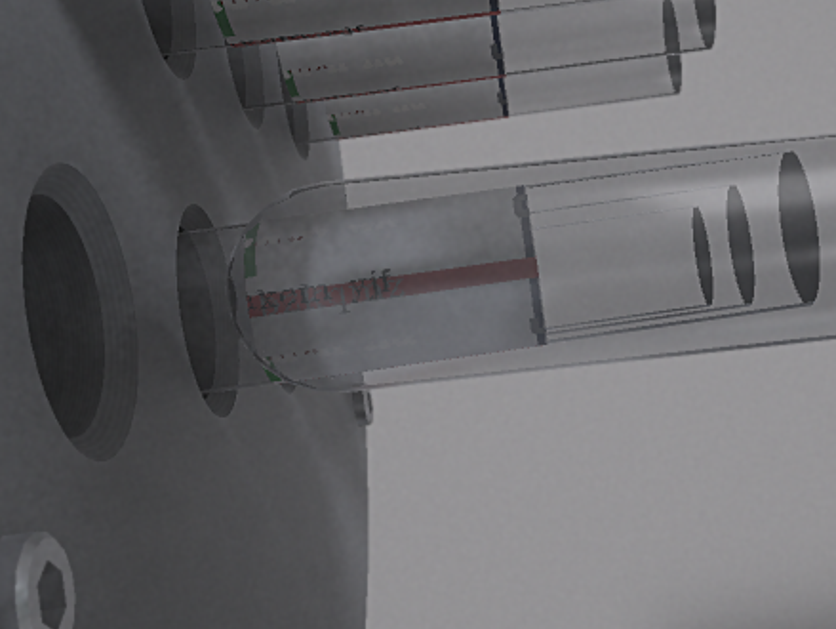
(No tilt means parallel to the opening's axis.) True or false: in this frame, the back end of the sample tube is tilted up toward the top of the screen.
False

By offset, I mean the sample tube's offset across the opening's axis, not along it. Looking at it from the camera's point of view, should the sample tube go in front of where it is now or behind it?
front

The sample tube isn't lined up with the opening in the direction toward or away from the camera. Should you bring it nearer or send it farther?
Nearer

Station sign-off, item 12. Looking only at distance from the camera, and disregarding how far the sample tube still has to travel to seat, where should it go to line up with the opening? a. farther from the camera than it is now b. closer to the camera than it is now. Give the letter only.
b
